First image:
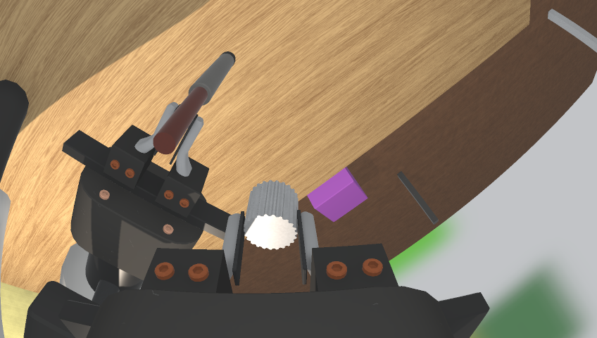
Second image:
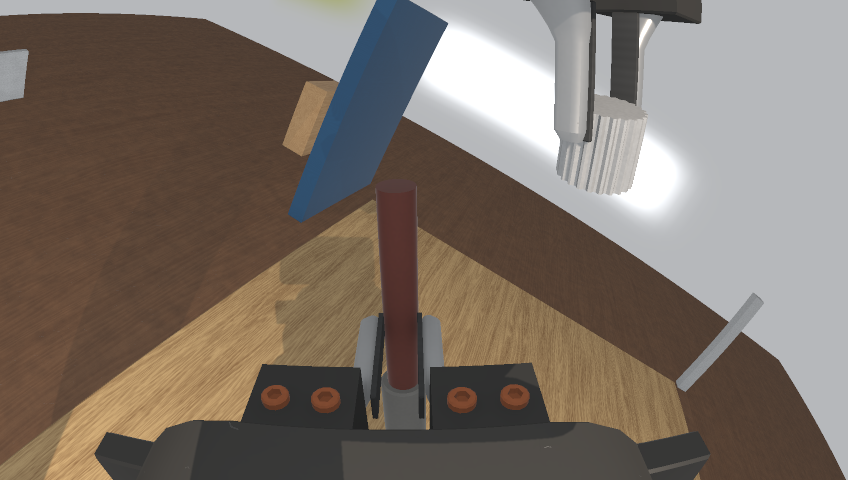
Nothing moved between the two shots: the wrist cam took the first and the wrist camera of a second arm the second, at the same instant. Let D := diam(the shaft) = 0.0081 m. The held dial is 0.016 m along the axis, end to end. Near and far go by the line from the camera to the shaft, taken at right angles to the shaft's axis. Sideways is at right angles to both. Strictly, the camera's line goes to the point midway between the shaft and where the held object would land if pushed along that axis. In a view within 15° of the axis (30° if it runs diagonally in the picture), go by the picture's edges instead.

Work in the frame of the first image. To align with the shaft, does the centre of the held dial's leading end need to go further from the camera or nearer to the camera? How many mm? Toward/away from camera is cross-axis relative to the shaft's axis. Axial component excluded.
7.6 mm nearer
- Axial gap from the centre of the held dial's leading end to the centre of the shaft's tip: 1.3 mm
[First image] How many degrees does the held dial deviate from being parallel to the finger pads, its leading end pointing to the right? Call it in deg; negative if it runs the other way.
4
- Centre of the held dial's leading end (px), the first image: (273, 198)
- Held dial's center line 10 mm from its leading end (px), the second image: (602, 132)
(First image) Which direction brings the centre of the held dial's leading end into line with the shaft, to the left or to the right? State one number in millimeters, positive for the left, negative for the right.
41.0
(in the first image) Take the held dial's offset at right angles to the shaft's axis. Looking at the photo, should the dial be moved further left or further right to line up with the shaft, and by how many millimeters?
Further left, 41.0 mm
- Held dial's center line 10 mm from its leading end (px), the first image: (271, 219)
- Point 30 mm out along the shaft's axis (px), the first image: (128, 198)
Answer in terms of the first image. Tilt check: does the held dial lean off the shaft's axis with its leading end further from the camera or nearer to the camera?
Nearer
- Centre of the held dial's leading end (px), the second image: (594, 175)
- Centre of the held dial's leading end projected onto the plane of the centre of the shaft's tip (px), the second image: (593, 181)
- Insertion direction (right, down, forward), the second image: [0.01, 0.89, 0.45]
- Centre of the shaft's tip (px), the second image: (396, 185)
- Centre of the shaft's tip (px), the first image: (164, 143)
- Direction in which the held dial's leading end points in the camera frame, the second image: [0.01, 0.83, 0.56]
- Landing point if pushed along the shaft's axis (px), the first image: (273, 196)
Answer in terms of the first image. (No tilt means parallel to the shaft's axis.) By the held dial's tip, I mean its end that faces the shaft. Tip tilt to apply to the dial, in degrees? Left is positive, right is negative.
+2°
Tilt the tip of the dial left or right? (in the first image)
Left
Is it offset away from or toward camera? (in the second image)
Away
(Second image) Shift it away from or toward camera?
Toward
